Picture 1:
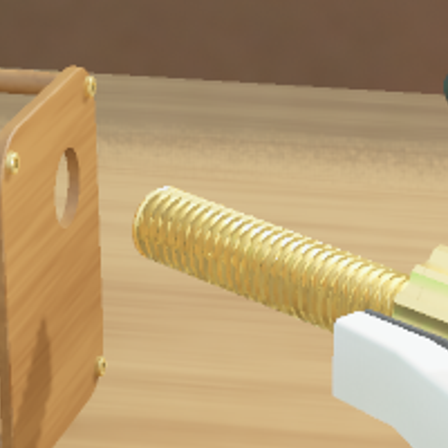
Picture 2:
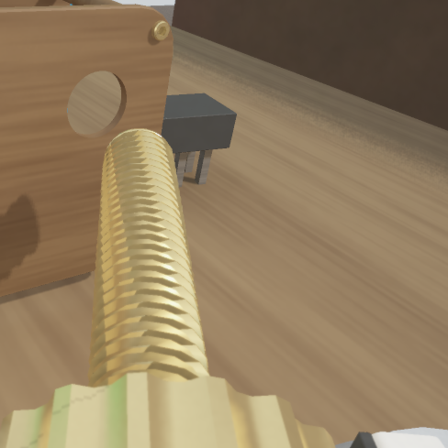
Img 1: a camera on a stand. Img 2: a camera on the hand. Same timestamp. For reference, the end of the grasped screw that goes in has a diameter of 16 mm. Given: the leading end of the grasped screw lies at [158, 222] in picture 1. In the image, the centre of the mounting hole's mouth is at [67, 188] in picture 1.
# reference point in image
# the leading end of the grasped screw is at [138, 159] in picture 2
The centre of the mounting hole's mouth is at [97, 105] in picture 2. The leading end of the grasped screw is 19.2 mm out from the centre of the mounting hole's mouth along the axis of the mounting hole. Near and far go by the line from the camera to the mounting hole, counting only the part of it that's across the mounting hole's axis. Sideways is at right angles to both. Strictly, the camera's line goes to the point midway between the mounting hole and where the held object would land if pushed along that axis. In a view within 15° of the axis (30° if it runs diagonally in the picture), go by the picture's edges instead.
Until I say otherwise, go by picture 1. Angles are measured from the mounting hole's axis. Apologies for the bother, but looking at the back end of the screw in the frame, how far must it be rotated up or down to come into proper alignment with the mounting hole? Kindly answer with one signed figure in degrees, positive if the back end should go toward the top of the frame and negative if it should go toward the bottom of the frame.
+12°
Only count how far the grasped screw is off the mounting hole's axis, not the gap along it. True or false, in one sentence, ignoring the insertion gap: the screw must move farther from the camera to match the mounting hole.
False, it must not move farther from the camera.
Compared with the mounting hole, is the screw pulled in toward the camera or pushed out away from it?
Pushed out
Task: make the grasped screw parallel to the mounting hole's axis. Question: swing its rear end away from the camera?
yes
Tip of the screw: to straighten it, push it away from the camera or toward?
Toward
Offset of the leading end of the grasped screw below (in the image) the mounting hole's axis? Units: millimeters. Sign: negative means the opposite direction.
5.6
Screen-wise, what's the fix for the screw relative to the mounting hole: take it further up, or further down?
Take it further up on the screen.
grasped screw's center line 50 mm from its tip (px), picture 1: [332, 289]
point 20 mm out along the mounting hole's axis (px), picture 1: [161, 195]
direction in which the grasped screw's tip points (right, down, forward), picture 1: [-0.72, -0.31, 0.62]
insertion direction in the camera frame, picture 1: [-0.98, -0.09, 0.19]
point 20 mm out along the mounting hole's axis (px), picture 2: [142, 135]
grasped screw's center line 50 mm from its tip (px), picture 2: [145, 305]
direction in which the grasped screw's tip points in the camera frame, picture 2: [0.04, -0.58, 0.82]
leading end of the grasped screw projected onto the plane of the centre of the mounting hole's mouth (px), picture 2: [96, 128]
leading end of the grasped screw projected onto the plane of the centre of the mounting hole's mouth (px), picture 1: [68, 215]
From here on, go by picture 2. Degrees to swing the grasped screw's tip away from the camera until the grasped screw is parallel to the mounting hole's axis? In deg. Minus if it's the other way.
-26
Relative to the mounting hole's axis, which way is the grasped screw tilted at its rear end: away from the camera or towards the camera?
towards
